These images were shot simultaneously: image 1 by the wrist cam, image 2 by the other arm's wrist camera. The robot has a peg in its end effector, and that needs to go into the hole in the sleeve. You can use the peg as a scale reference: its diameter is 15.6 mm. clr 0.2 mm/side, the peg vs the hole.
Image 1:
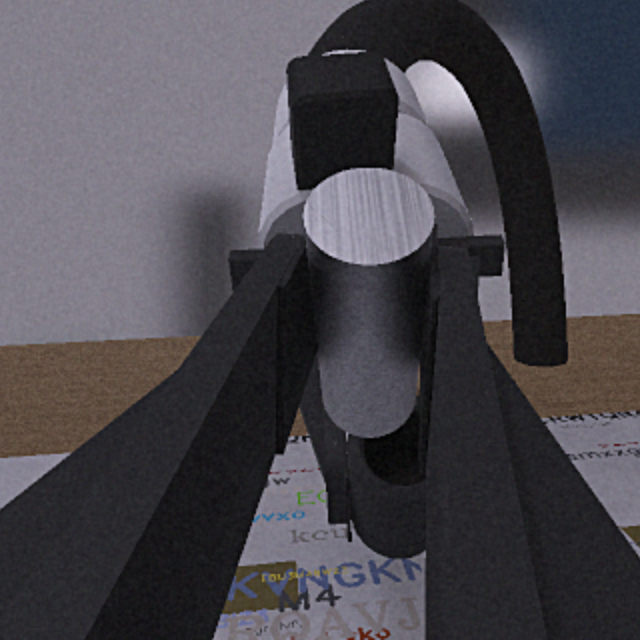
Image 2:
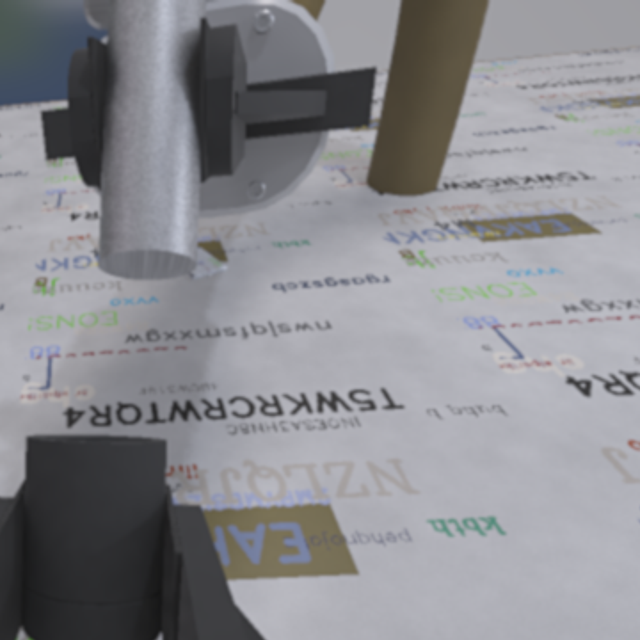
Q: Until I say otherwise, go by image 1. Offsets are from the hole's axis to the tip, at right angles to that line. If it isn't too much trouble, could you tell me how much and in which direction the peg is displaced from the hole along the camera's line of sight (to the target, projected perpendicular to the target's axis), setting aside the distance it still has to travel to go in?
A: 5.2 mm toward the camera

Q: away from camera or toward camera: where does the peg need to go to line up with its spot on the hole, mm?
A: away from camera, 5.2 mm

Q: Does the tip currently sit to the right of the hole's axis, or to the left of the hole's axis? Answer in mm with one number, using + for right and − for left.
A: -6.3

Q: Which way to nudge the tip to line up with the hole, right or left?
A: Right

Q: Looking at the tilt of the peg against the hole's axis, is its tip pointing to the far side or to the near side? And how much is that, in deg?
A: 3° to the far side

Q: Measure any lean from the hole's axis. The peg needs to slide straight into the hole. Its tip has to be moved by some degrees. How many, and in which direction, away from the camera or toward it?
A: 3 degrees, toward the camera.
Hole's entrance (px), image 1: [401, 443]
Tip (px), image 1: [369, 390]
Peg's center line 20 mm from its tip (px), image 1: [368, 323]
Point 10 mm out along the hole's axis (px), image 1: [403, 417]
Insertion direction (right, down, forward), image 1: [0.01, 0.77, 0.63]
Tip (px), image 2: [146, 266]
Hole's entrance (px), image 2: [96, 438]
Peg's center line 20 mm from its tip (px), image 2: [151, 142]
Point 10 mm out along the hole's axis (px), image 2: [98, 373]
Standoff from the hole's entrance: 27.4 mm
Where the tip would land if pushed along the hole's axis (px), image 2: [141, 438]
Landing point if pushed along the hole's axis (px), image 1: [368, 467]
